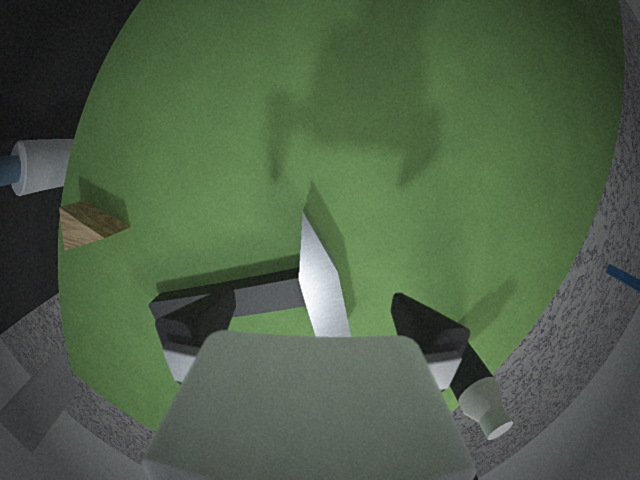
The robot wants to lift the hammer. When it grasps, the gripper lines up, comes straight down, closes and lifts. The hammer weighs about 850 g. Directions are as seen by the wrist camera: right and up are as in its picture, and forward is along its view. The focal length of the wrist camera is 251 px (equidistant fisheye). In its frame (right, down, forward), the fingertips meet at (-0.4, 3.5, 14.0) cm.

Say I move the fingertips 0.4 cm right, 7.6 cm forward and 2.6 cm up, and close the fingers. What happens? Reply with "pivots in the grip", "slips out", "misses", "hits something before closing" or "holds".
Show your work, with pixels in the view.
Open fingertips: (267, 249) and (372, 252)
Their height above the table: 1.3 cm
Way in: clear.
The fingers overlap it by 1.8 cm from their tips.
Width at the pads: 2.8 cm
Once gripped, the pads press on it about 15° from head-on.
Weight: about 850 g
Center of mass: (313, 289), 3.6 cm horizontally from the middle of where it's gripped
That's more twist than the pads can resist.
Answer: pivots in the grip

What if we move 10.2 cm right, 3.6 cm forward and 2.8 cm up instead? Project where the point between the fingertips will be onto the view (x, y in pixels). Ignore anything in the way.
(447, 250)

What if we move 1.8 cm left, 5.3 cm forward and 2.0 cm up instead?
(292, 259)
